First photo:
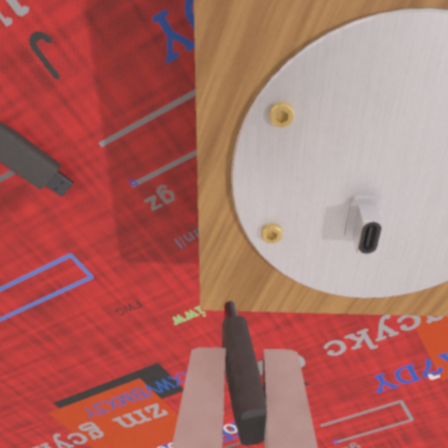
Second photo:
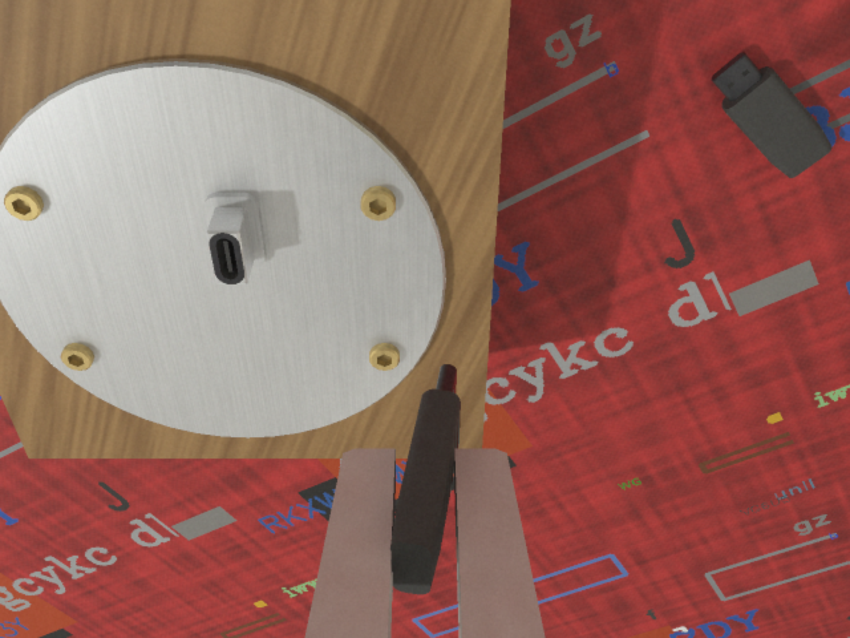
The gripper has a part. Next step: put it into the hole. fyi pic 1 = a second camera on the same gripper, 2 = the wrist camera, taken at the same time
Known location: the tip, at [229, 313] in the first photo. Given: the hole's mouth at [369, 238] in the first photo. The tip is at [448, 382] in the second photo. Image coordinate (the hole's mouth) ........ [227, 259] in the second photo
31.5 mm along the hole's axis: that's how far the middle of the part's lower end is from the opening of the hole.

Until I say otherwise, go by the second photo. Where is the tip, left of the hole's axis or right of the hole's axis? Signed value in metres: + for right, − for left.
0.0379

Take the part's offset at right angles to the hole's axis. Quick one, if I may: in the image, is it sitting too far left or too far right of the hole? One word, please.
right

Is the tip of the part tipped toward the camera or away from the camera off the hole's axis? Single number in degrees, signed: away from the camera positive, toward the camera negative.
-4

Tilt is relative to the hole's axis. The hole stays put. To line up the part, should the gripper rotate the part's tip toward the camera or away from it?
Rotate the tip 4° away from the camera.
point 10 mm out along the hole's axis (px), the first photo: [376, 260]
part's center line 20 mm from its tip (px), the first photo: [243, 379]
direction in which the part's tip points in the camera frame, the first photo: [-0.16, -0.60, 0.78]
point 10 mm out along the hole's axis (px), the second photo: [216, 293]
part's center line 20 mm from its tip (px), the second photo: [426, 491]
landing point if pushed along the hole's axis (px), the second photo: [444, 259]
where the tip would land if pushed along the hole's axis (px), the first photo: [231, 233]

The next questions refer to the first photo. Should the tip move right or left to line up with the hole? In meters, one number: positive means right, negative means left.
0.0376

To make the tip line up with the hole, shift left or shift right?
right
